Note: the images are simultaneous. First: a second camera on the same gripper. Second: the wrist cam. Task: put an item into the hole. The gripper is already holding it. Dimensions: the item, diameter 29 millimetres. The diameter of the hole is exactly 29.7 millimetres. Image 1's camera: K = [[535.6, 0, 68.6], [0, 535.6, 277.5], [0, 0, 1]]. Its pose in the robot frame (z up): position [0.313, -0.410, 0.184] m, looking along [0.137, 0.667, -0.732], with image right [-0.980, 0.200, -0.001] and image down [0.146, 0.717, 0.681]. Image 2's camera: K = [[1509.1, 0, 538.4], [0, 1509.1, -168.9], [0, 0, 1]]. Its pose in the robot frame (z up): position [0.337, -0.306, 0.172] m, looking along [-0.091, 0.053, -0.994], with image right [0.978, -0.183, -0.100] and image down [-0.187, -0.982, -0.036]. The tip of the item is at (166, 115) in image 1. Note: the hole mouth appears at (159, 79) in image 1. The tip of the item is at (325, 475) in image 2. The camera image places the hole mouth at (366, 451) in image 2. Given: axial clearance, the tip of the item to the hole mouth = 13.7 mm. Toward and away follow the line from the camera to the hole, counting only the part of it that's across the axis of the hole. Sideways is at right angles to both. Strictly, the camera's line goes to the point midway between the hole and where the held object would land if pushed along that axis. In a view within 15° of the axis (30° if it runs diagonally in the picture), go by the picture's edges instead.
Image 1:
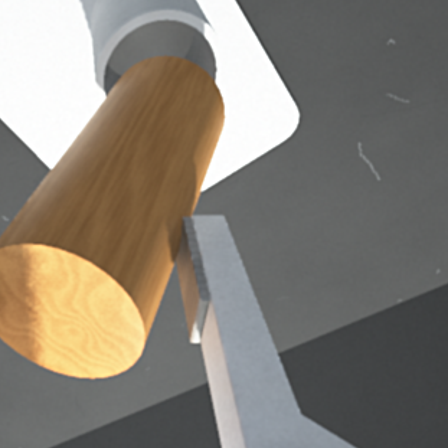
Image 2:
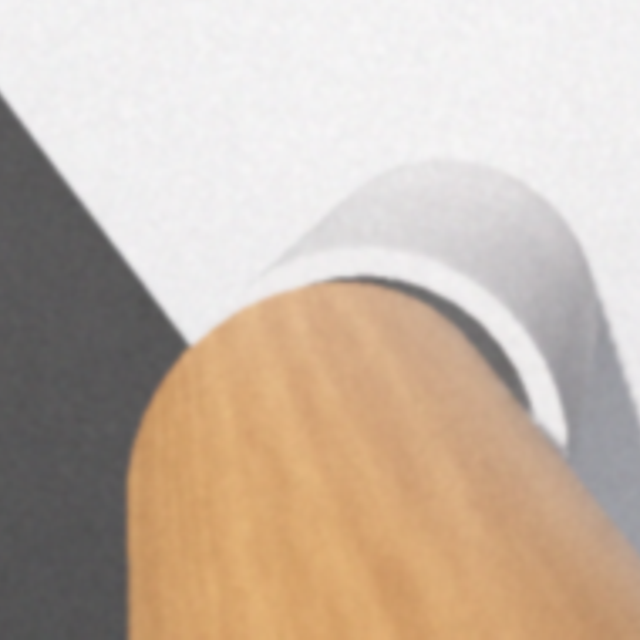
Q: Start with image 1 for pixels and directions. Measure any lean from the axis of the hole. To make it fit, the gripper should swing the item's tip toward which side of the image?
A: Left
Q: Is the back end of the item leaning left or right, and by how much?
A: Left, 20°
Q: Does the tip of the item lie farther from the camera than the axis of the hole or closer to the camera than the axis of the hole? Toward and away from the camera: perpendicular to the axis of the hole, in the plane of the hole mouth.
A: farther
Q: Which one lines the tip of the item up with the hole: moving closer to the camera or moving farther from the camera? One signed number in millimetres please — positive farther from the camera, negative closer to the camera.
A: -3.1
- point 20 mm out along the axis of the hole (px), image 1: (170, 114)
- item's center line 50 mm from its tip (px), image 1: (101, 233)
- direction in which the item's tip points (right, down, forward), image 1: [0.36, -0.65, 0.67]
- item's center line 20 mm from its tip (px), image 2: (367, 592)
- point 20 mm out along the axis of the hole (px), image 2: (306, 556)
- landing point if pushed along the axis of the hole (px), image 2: (364, 412)
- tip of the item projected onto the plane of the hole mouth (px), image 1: (159, 91)
